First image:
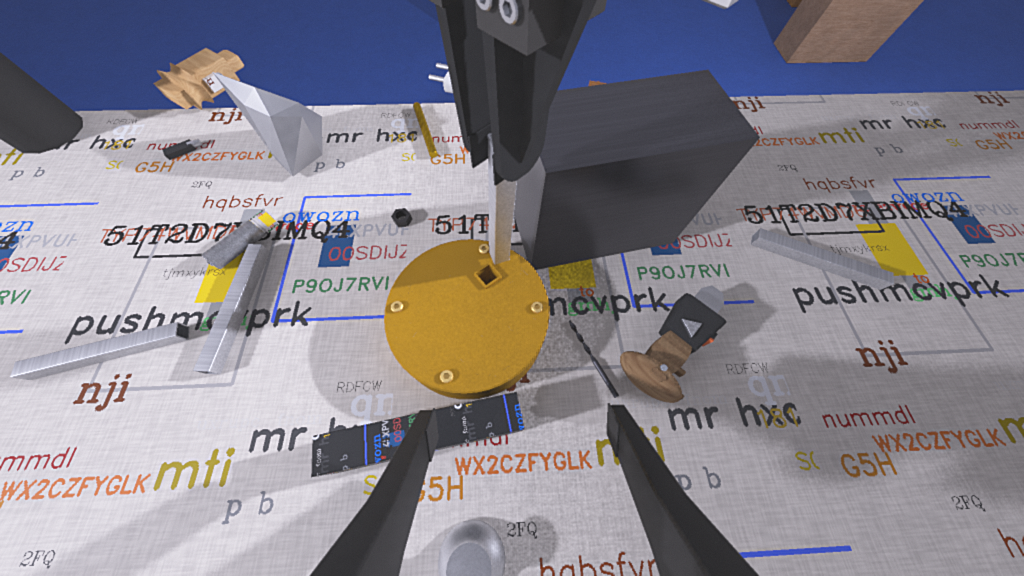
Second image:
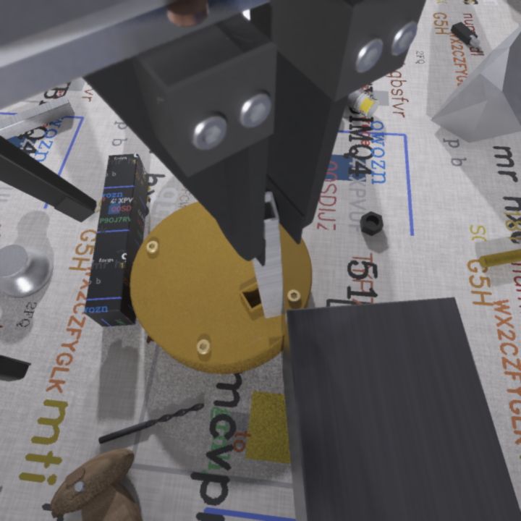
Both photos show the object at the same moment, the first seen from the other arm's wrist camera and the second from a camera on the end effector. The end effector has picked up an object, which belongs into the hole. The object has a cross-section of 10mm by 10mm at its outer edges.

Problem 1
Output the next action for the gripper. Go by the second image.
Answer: Tilt the object's top 2 degrees to the right, pivoting on its leading end. Roll it 18 degrees anticlockwise, as seen from its top. Move the object 8.3 mm to the left and 9.3 mm away from the viewer. Then slide it straight in.

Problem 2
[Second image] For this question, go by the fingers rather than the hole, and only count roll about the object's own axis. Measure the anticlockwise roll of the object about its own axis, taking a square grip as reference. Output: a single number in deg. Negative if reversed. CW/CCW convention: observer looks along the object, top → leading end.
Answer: -23
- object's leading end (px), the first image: (499, 255)
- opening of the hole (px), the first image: (487, 274)
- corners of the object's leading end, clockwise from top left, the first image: (489, 251), (504, 246), (509, 259), (494, 264)
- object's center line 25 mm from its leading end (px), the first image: (500, 233)
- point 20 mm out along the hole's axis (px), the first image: (486, 258)
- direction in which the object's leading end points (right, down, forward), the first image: [-0.04, 0.40, 0.92]
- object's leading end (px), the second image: (272, 306)
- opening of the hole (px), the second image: (255, 295)
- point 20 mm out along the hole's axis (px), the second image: (253, 279)
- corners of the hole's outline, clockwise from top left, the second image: (241, 292), (259, 282), (269, 298), (251, 308)
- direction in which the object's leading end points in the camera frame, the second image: [0.07, 0.42, 0.90]
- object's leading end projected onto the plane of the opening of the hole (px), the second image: (272, 311)
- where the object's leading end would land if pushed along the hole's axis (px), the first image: (499, 260)

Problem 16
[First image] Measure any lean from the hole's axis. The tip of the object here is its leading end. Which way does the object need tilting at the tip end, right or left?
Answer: Right

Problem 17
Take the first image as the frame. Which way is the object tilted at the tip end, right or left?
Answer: Left
